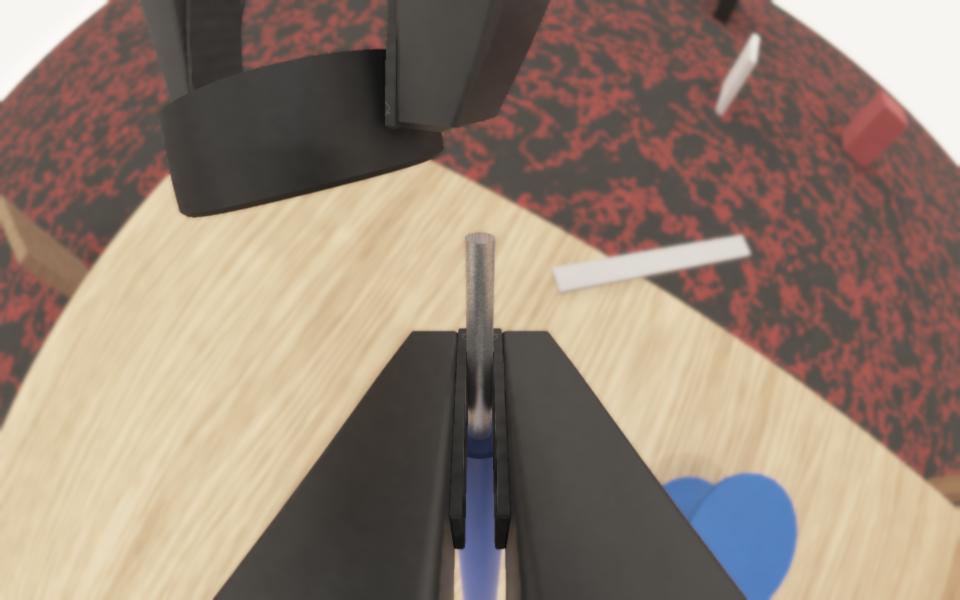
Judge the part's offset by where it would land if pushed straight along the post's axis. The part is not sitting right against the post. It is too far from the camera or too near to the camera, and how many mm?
Too far from the camera, by 18 mm.
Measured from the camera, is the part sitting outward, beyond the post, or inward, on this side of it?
Outward
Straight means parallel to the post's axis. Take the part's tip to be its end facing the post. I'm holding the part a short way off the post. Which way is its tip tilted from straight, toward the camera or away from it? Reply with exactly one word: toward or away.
toward
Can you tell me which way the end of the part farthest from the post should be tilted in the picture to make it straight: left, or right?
Right
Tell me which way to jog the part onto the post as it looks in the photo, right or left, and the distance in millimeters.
Right, 23 millimeters
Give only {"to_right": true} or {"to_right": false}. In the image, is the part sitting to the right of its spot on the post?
{"to_right": false}
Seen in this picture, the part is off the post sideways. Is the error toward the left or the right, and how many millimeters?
Toward the left, 23 mm
